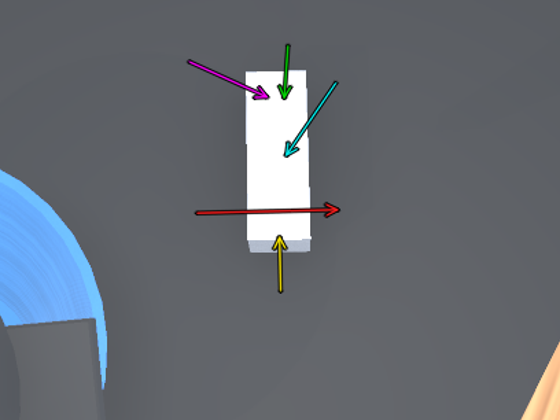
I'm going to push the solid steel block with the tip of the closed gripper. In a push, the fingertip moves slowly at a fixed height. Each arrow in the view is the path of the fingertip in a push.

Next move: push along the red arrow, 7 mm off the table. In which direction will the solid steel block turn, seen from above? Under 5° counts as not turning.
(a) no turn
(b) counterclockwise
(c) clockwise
b
